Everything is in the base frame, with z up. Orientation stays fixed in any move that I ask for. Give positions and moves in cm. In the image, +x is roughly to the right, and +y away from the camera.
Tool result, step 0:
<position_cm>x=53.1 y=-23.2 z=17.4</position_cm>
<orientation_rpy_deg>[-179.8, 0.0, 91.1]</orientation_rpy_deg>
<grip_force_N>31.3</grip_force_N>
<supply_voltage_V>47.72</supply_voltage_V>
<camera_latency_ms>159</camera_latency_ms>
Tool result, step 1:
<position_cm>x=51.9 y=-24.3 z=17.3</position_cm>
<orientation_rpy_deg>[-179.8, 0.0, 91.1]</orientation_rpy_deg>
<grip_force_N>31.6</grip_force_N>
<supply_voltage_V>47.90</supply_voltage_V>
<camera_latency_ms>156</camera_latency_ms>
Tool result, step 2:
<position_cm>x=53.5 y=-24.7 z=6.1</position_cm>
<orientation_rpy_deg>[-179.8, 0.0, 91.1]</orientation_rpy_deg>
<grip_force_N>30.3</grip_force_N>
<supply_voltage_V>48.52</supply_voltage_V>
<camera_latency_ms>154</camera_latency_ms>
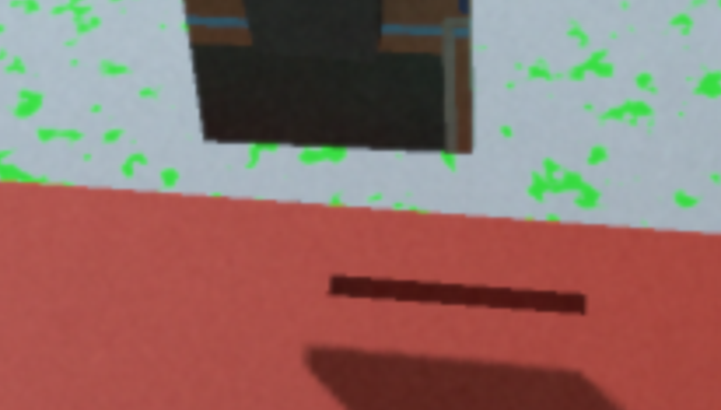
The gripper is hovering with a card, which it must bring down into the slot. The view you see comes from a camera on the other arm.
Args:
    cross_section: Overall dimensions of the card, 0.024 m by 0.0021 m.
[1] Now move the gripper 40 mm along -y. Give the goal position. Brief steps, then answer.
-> Now at x=53.5 y=-24.7 z=6.1
Move by x=0.0 y=-4.0 z=0.0
x: 53.5 + 0.0 = 53.5
y: -24.7 - 4.0 = -28.7
z: 6.1 + 0.0 = 6.1
=> x=53.5 y=-28.7 z=6.1

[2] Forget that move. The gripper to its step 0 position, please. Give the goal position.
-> x=53.1 y=-23.2 z=17.4
